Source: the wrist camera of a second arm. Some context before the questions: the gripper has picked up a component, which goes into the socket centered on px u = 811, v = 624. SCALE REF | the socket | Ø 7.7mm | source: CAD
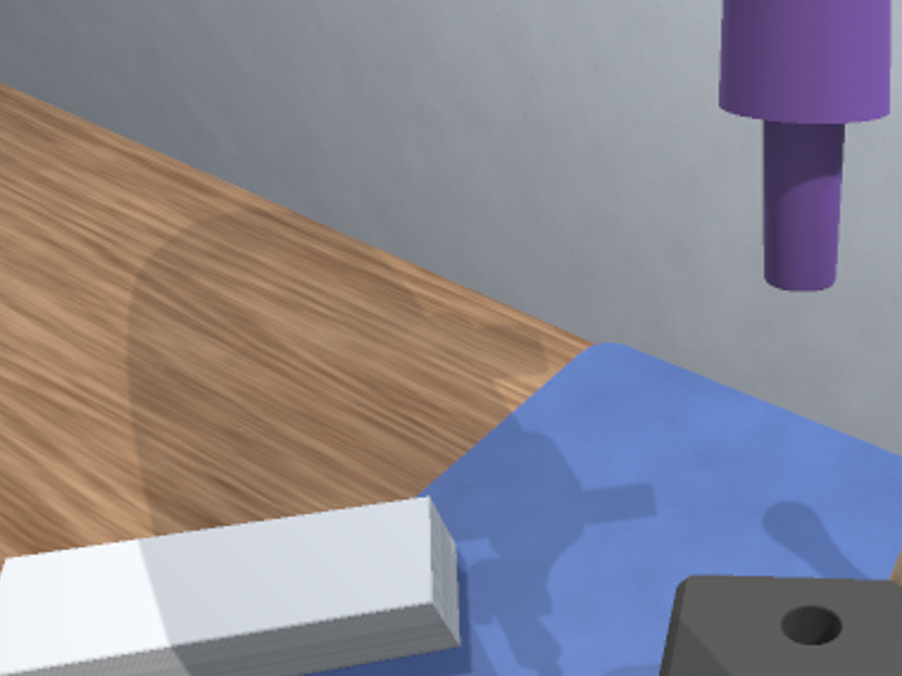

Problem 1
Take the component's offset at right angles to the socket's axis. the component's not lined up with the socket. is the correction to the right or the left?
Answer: to the right
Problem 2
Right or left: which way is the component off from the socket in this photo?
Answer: It's off to the left.
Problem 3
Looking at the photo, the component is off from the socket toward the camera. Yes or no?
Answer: No
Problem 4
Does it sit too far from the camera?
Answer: Yes.
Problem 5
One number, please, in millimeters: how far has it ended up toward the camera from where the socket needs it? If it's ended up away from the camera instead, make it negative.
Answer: -8.0 mm
